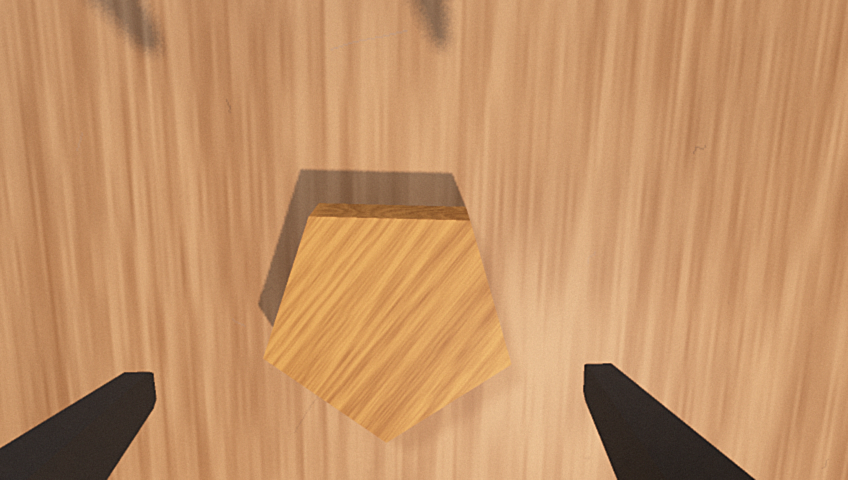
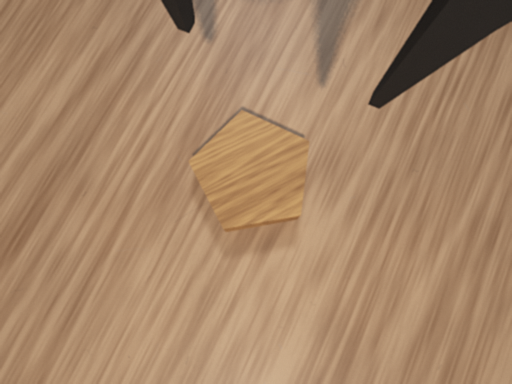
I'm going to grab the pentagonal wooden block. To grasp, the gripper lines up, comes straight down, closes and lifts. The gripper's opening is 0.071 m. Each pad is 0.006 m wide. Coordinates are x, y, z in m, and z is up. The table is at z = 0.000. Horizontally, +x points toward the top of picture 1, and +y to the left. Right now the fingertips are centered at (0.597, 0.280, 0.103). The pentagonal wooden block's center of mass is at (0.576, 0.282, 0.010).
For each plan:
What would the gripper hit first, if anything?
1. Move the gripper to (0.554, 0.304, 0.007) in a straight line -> The pentagonal wooden block
